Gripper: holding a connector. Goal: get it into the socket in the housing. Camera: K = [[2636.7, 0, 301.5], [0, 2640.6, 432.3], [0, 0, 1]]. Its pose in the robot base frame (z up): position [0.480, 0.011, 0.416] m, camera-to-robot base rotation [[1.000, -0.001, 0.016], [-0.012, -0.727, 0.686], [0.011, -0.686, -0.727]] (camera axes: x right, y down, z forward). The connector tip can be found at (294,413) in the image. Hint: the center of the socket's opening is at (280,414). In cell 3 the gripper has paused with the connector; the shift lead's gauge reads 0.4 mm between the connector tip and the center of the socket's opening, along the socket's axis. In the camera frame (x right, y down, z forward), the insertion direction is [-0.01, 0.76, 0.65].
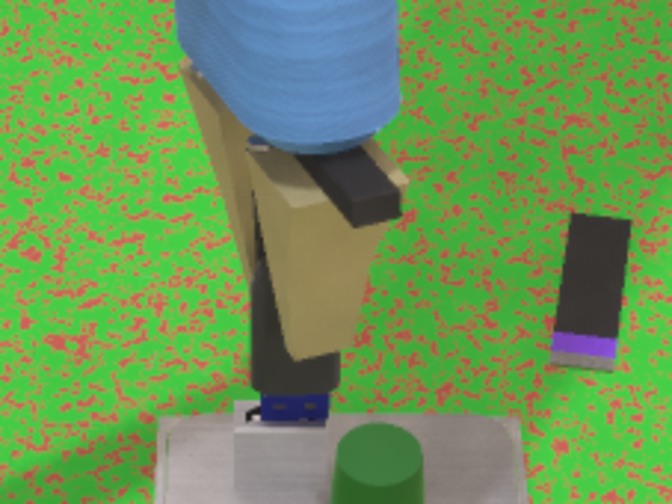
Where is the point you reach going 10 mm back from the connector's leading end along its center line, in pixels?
(294,378)

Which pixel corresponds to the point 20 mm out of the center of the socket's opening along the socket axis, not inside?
(280,337)

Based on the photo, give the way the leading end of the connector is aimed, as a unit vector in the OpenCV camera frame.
[-0.01, 0.69, 0.72]

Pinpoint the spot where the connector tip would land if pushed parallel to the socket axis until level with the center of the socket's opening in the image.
(294,414)

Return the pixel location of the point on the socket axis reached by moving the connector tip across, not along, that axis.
(280,412)

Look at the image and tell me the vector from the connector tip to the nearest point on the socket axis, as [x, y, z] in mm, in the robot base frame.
[-2.8, 0.2, 0.0]

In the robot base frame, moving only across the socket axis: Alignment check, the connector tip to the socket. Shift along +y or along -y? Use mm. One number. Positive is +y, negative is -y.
0

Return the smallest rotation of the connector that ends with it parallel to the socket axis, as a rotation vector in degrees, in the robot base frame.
[-6, 0, 0]

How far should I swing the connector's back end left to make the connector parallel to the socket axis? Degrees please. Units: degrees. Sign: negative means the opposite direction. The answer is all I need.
0

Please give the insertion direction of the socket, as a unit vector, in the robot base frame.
[0.00, -0.11, -0.99]

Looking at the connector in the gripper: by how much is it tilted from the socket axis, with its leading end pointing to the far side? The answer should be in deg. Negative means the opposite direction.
6

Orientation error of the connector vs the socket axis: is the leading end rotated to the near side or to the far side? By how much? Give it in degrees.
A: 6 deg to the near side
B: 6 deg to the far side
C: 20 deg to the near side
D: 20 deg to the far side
B
